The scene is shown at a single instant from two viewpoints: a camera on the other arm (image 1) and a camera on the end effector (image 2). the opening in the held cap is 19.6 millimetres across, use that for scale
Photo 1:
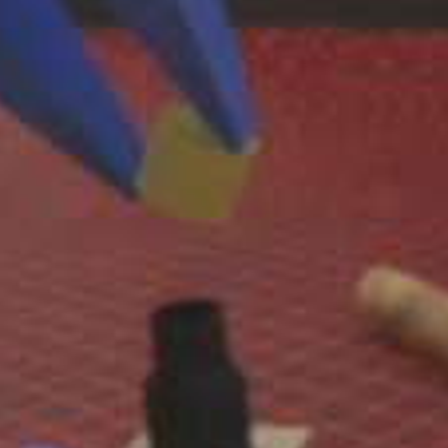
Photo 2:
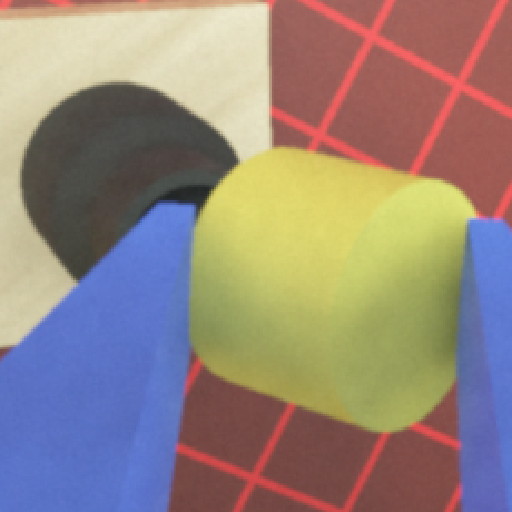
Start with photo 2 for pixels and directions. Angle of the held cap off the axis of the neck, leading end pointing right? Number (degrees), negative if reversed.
-29
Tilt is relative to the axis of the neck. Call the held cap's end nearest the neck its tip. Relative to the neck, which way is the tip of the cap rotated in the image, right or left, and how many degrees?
Left, 29 degrees
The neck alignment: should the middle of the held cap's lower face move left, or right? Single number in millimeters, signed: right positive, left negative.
-0.4
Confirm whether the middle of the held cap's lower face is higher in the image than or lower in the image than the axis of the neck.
higher
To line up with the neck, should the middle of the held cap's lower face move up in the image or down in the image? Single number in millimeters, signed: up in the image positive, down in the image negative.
-5.0
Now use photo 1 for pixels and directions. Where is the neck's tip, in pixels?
(185, 309)
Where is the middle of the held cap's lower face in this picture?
(182, 198)
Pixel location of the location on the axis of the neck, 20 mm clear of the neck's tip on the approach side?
(175, 225)
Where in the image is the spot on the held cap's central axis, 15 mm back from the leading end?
(205, 141)
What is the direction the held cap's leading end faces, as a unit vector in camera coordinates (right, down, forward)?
[-0.29, 0.83, 0.49]
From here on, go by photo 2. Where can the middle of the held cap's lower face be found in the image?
(265, 264)
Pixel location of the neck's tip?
(193, 248)
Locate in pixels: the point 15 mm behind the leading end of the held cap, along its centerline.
(386, 298)
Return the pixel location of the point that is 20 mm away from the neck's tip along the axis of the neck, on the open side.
(247, 299)
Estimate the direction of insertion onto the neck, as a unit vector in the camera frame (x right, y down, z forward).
[-0.40, -0.13, 0.91]
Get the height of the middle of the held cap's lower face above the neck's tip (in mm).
25.1 mm
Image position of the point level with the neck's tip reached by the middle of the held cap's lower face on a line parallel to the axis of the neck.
(195, 203)
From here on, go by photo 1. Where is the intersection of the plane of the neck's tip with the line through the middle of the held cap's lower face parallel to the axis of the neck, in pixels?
(194, 302)
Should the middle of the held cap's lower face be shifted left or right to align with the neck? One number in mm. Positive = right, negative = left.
-2.2
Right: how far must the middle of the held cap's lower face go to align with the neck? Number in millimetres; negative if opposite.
-2.2
